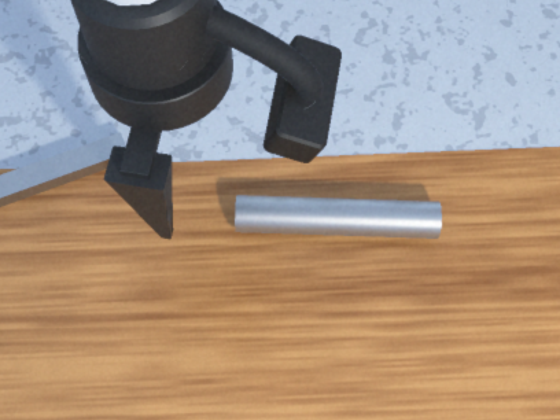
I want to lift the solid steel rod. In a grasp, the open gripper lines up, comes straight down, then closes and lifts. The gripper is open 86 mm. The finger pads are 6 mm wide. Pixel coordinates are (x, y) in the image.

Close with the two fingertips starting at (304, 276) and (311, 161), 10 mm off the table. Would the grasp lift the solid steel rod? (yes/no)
yes
